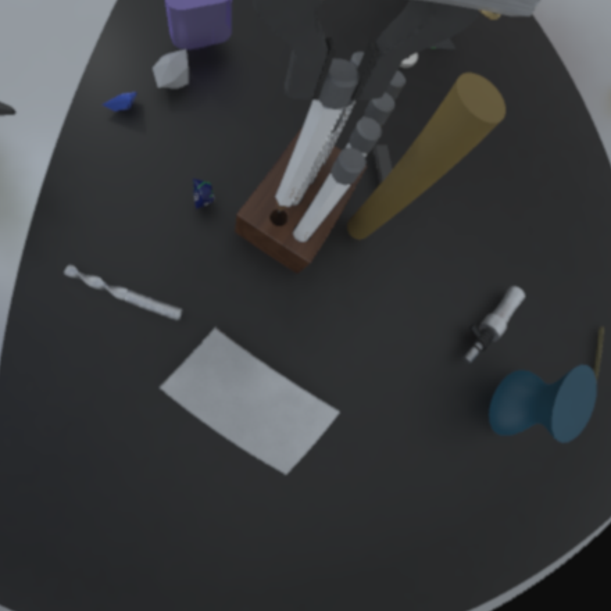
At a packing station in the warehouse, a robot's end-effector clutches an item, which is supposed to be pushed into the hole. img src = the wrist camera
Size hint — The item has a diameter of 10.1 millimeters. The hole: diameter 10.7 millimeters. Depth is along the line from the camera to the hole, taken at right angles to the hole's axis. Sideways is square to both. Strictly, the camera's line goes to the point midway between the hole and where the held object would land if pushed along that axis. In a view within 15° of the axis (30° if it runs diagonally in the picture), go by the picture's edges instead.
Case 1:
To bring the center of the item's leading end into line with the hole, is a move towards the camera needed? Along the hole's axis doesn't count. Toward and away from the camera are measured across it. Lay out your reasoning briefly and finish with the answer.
Lower end at (278, 211), hole at (279, 217)
Gap along the axis ≈ 4.3 mm
Pushed straight in, it lands at (277, 213)
Its miss has a component of 2.6 px away from the camera
Scale that way ≈ 1.62 px/mm
Offset = 2.6 / 1.62 = 1.6 mm
Answer: Yes
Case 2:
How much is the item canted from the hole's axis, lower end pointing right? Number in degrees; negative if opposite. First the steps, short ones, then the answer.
Lower end at (278, 211)
50 mm back along its center line: (295, 177)
If it were straight, that would be at (294, 172)
The difference has a component of 2.5 px right
At about 2.26 px/mm, that's 2.5 / 2.26 = 1.1 mm
Its back end leans asin(1.1 / 50) = 1° that way, so its lower end points left
Answer: -1
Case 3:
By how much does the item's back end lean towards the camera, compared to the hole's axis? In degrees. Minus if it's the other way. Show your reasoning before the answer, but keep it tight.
If it were straight, the item would be seen about 21° from end-on
It's seen about 19° from end-on
Its back end leans 21 - 19 = 2° towards the camera, so its lower end points away from the camera
Answer: 2
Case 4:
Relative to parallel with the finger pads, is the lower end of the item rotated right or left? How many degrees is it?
0 degrees
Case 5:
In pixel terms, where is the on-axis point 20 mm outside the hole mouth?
(284, 205)
